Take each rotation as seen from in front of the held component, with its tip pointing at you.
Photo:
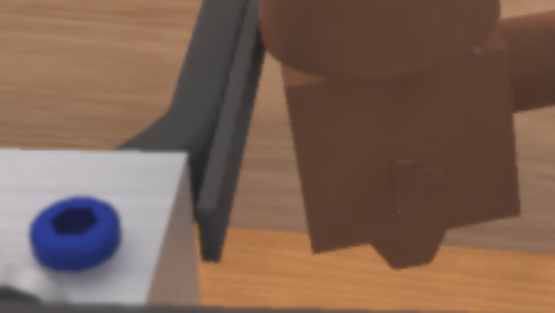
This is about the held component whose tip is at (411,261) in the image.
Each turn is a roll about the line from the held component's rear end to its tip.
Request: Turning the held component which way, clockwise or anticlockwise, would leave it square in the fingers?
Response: anticlockwise
